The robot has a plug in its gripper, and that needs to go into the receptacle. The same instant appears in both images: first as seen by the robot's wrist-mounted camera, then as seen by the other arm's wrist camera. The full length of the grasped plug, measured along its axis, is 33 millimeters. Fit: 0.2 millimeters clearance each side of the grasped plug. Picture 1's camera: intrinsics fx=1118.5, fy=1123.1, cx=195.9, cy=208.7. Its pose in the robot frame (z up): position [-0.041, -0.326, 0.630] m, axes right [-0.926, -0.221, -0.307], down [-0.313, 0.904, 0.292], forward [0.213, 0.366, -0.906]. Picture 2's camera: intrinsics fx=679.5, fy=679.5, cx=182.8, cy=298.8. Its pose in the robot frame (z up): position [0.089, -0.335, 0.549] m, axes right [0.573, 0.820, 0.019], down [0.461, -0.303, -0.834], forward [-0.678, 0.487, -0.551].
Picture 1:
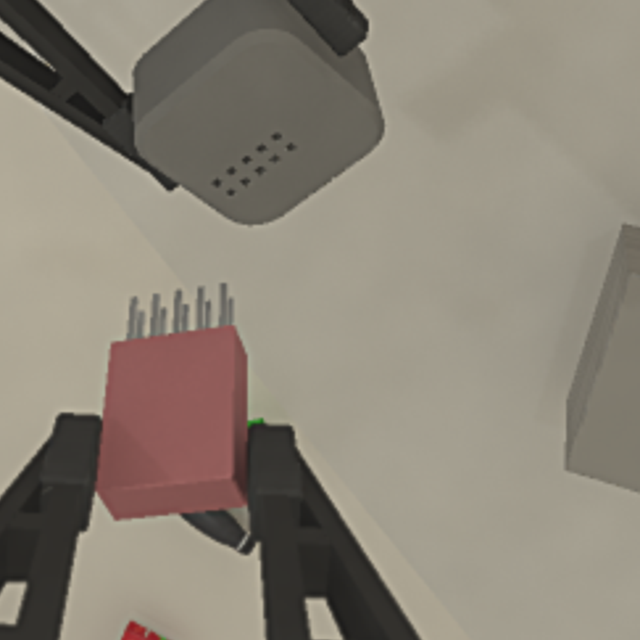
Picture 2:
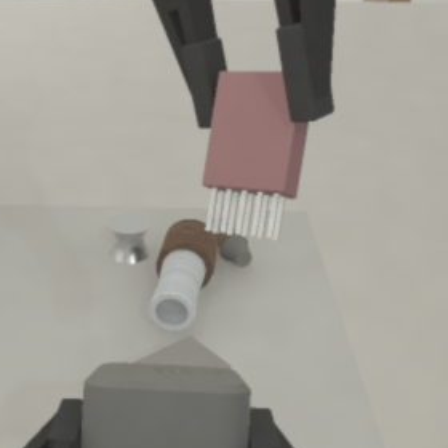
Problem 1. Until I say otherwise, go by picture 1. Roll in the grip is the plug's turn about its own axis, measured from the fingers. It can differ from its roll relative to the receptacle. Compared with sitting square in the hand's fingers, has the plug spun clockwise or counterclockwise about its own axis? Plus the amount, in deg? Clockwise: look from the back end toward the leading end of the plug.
Counterclockwise, 18 deg
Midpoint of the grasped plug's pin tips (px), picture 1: [182, 299]
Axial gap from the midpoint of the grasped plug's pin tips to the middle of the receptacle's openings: 30.6 mm
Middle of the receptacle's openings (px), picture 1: [253, 165]
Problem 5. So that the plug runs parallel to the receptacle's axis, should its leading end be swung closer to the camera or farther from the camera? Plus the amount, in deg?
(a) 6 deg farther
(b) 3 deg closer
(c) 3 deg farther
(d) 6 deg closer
c
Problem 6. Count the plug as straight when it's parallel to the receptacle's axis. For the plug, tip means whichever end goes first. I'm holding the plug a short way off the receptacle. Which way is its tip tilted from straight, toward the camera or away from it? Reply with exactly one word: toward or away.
toward
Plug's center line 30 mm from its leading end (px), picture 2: [264, 93]
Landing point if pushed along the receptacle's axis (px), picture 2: [234, 379]
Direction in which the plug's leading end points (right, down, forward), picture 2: [-0.16, 0.99, 0.04]
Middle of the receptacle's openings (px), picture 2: [189, 371]
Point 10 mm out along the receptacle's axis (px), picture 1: [259, 205]
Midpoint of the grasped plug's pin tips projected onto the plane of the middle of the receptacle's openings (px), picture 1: [173, 165]
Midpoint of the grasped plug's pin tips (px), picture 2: [241, 235]
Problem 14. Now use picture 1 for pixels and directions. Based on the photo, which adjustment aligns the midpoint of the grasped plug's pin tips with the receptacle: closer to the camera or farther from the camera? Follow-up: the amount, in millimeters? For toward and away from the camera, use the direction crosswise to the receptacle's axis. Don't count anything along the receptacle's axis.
Farther, 1.9 mm
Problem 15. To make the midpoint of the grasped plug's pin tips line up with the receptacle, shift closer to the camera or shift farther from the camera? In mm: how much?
Farther, 1.9 mm
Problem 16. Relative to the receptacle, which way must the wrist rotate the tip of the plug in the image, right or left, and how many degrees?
Left, 6 degrees
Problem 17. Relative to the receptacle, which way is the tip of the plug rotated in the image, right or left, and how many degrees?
Right, 6 degrees
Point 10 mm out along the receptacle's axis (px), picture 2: [191, 327]
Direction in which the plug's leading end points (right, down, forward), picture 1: [0.03, -0.72, 0.69]
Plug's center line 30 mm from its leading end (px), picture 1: [172, 476]
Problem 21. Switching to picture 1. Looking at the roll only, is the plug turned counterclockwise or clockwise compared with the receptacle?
Clockwise
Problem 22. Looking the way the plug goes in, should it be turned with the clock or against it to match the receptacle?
Against it
